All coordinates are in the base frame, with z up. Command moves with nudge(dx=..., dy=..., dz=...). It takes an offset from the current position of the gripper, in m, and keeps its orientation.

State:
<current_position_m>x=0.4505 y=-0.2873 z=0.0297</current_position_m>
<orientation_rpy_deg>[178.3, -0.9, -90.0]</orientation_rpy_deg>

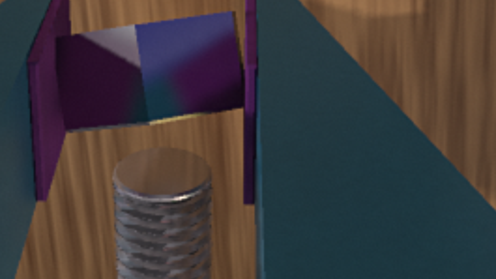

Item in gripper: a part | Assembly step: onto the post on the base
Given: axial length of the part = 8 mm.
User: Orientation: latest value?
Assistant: [178.3, -0.9, -90.0]
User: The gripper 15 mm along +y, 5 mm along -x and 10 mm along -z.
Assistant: nudge(dx=-0.0050, dy=0.0150, dz=-0.0100)
